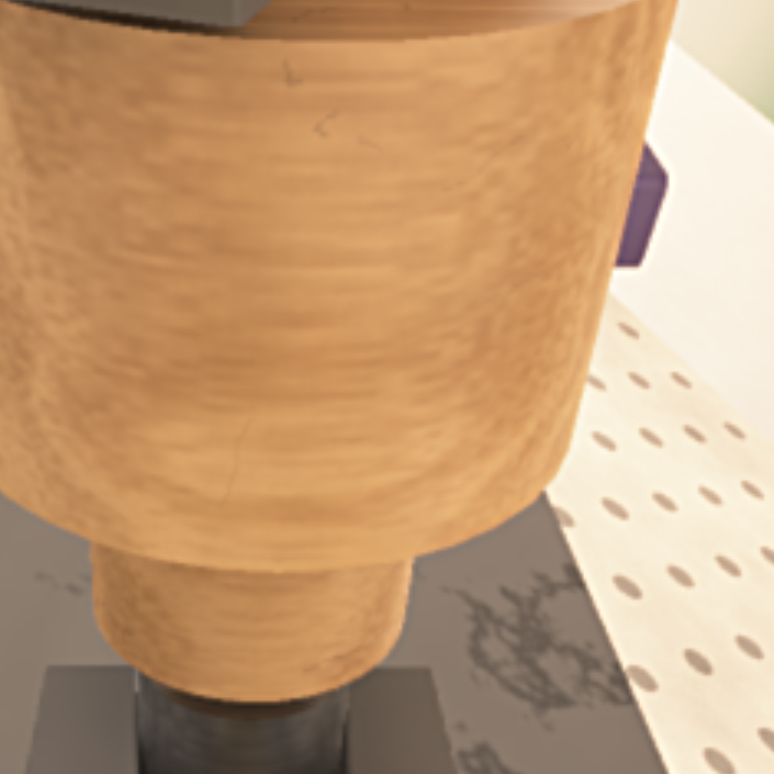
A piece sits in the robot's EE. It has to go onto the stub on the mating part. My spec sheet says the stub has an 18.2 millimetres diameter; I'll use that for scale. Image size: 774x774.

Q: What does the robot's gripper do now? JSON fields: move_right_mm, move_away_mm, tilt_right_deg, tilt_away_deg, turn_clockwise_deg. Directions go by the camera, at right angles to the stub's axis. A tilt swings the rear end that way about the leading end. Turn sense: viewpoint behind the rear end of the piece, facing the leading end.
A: {"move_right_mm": 0.0, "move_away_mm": 0.0, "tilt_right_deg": 0, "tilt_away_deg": 0, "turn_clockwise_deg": 0}

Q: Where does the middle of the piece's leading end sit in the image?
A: (247, 602)

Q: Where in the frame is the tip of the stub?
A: (245, 648)

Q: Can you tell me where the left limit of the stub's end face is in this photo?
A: (137, 642)

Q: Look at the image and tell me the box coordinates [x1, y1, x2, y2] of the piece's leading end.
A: [93, 516, 403, 703]

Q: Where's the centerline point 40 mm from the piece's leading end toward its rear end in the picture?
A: (279, 74)

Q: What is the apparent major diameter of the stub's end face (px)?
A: 215 px

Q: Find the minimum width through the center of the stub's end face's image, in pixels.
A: 135 px

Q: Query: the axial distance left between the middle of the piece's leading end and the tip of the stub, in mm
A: 5 mm

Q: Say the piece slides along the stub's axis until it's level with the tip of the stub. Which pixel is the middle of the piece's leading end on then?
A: (245, 648)

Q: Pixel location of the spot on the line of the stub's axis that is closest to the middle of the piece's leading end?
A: (247, 602)
